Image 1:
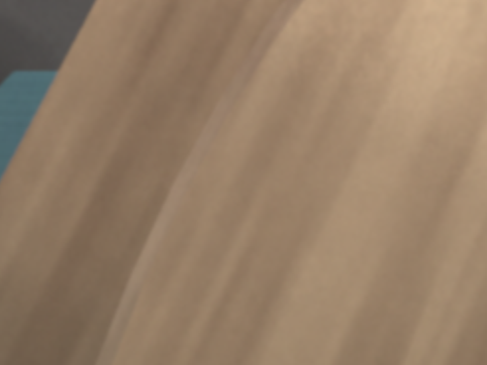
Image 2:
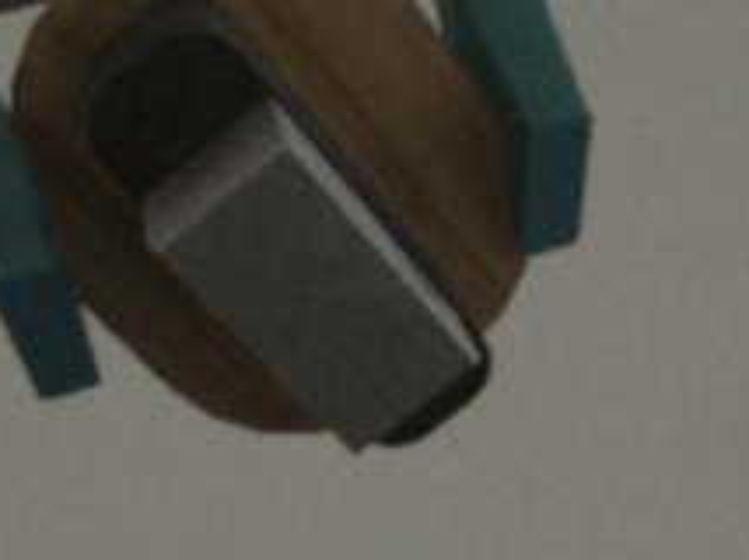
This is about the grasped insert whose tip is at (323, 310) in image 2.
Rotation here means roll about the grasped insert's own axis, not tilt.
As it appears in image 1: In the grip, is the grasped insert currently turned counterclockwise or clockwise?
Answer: Clockwise
